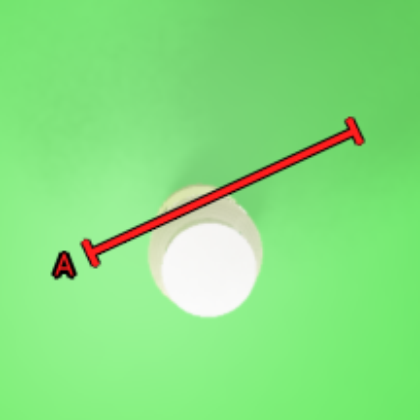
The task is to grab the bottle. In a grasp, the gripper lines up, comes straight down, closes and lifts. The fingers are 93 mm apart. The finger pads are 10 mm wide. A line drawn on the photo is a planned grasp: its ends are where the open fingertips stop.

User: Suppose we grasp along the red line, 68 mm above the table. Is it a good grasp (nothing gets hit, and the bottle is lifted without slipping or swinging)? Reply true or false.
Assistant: false
